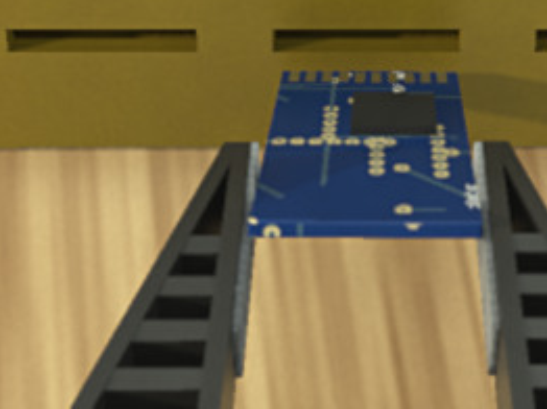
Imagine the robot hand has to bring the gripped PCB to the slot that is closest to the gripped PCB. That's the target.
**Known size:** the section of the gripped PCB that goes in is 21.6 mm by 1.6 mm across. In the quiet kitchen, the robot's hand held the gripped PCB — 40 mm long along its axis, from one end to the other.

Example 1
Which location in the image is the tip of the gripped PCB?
(369, 77)
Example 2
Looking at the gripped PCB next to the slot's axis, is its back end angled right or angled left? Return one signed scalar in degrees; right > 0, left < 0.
-1
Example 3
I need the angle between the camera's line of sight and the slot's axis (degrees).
37°
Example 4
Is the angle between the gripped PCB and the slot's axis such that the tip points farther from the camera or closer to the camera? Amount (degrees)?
Farther, 19°
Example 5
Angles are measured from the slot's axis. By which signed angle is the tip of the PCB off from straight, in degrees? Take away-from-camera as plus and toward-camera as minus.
+19°
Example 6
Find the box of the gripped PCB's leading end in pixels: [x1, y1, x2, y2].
[282, 70, 457, 84]
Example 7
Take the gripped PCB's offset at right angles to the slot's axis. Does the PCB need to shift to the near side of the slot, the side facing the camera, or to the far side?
near
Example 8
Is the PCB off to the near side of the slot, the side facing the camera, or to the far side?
far
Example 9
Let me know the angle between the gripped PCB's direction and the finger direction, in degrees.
27°
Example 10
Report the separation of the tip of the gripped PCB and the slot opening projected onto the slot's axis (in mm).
1.5 mm
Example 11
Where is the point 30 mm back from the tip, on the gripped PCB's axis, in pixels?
(366, 183)
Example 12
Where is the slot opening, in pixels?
(366, 40)
